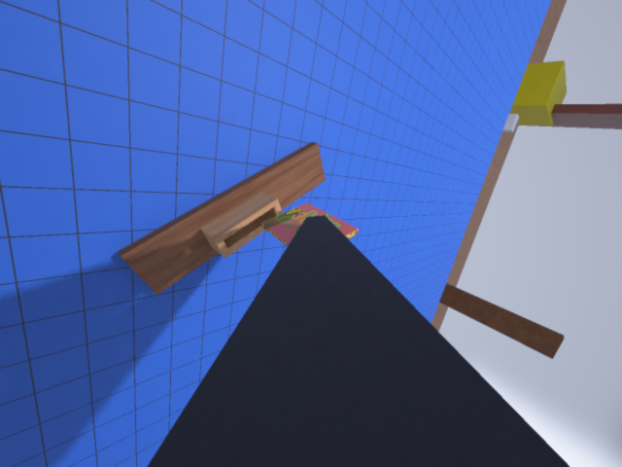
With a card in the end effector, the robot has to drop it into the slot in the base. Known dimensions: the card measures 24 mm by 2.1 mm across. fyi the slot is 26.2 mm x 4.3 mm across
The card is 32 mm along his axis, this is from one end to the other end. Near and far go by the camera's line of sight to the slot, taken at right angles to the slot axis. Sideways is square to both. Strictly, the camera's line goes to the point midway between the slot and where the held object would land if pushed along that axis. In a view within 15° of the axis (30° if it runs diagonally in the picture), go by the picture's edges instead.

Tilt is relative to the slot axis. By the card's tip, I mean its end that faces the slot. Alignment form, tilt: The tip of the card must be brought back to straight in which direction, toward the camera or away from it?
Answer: The tip must be brought back 3° toward the camera.

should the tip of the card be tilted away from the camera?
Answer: no

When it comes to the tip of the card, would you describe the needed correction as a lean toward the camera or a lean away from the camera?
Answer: Toward

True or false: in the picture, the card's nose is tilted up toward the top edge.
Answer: True

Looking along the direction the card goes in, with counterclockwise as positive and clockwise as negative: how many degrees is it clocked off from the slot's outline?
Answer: -9°

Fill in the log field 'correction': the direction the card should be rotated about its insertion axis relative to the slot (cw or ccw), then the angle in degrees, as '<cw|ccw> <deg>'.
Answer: ccw 9

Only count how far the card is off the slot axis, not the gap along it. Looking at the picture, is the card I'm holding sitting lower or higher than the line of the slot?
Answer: higher

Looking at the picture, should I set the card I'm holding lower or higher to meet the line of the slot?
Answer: lower

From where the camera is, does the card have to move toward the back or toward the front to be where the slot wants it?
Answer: front

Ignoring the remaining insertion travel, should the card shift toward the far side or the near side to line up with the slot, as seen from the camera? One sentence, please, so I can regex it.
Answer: It should shift toward the near side.
